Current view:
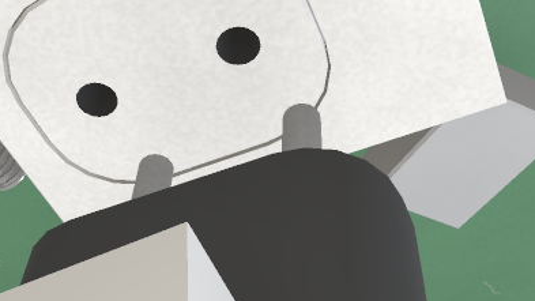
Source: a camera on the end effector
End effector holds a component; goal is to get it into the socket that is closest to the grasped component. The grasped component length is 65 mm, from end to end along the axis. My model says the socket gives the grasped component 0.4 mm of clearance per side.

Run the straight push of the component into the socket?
No. Swing the component's tail end 3° right and 3° away from the camera, pivoting on its tip. Shift the component 0.8 cm left and 0.6 cm towards the camera. Then push it straight in.
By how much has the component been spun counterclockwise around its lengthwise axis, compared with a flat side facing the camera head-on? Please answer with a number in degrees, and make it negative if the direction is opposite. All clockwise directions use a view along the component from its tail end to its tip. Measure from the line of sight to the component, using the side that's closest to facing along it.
+29
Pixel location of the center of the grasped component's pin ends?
(226, 142)
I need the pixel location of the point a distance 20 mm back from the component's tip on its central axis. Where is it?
(215, 254)
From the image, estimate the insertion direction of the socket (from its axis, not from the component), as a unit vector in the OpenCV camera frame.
[0.05, -0.69, 0.73]
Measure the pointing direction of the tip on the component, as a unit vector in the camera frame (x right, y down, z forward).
[0.11, -0.64, 0.76]
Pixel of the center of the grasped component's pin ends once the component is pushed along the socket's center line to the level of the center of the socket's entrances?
(226, 113)
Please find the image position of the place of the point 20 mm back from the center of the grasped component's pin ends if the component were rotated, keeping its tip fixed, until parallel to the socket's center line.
(226, 263)
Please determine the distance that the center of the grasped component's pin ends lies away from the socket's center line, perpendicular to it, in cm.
1.0 cm
